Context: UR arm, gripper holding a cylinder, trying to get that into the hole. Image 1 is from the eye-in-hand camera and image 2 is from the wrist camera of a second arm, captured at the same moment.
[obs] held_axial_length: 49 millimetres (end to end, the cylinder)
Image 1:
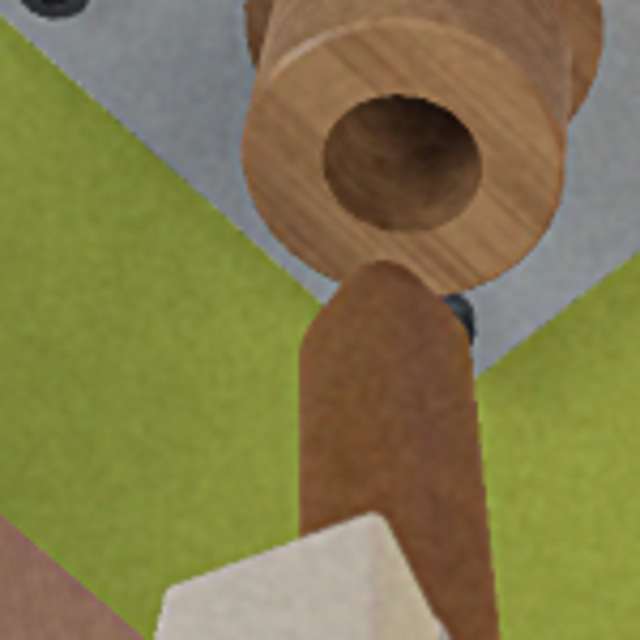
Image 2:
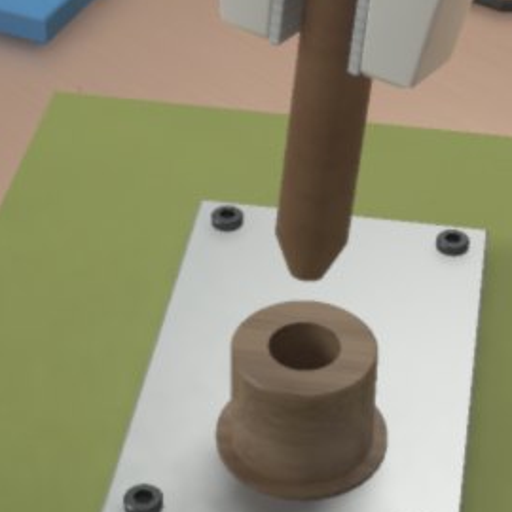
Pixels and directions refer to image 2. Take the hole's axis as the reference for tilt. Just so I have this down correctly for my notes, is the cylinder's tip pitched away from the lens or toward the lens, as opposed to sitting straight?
Toward

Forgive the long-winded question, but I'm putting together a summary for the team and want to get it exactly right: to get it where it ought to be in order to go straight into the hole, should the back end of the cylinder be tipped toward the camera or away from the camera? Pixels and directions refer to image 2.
Toward

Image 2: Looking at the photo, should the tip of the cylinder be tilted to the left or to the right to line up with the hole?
To the right.

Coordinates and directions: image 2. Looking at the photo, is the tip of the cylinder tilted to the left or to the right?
To the left.
